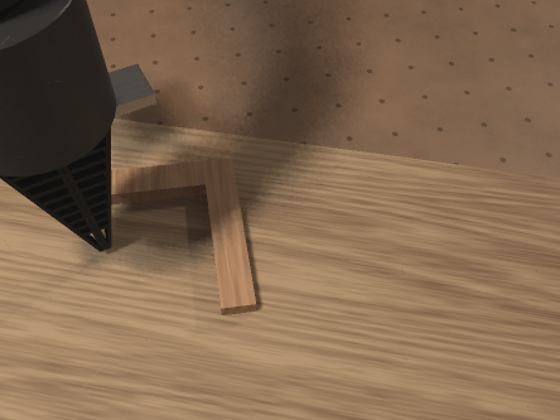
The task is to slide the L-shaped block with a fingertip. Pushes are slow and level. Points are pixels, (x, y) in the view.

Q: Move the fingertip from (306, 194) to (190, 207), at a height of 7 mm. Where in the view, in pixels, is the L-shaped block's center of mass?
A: (188, 209)

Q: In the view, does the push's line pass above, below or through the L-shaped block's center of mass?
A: Through it

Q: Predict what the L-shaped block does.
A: It slides along with almost no turn.
